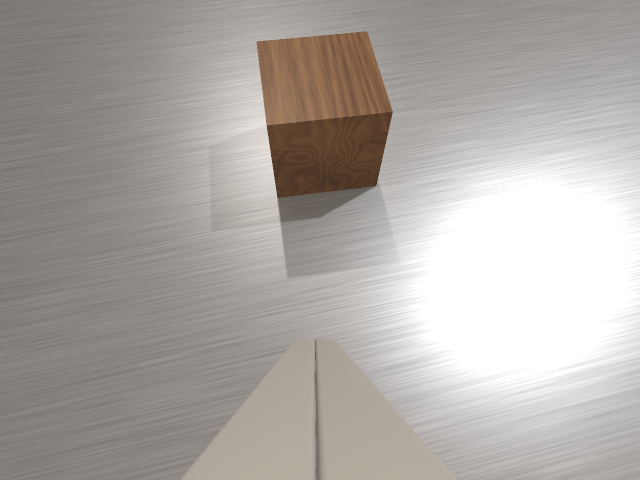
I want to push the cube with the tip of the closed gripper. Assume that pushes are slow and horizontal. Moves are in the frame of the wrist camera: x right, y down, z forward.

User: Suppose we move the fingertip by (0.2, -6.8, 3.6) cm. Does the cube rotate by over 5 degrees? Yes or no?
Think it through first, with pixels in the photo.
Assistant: The push goes from (314, 345) to (320, 160).
In the photo, it goes mostly up.
The center of mass is at (320, 118). Projected to the push's height, it's at (320, 135).
The push's line passes through the center of mass.
Pushing up, through the center of mass, slides it with almost no turn.
Answer: No

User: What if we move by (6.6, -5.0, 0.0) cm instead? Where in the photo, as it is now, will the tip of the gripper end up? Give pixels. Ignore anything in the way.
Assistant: (513, 194)
